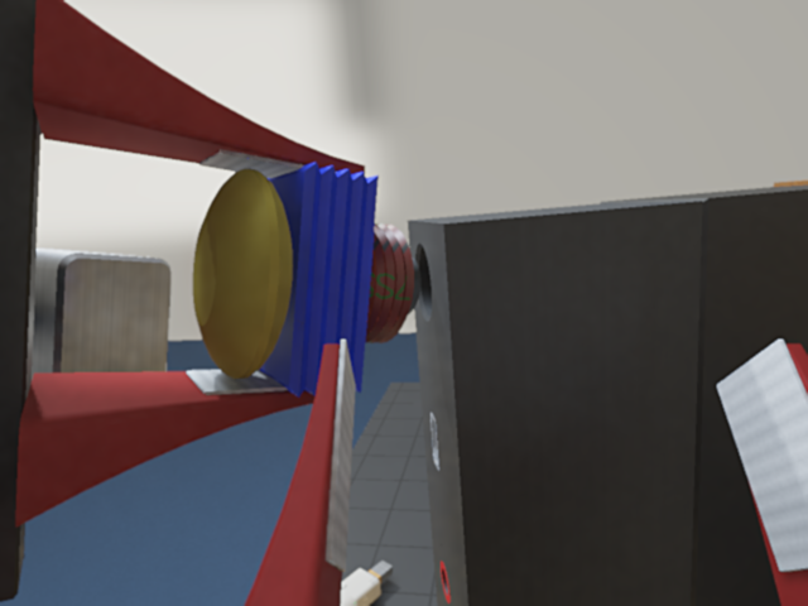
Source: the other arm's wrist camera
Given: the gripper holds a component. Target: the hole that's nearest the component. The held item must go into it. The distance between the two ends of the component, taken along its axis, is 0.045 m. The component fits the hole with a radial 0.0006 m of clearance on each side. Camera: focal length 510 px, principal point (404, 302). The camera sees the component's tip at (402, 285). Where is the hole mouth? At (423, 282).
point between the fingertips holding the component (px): (341, 281)
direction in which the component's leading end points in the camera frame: [0.84, 0.04, 0.55]
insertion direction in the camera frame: [0.98, -0.11, 0.15]
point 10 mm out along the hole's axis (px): (381, 286)
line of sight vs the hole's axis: 79°
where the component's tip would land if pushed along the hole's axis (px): (423, 283)
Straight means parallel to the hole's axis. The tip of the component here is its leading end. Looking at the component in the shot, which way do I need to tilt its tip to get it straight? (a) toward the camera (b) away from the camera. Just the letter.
a
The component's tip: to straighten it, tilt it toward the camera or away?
Toward, by 25°.
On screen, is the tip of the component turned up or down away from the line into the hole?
down
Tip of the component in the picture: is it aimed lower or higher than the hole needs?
lower
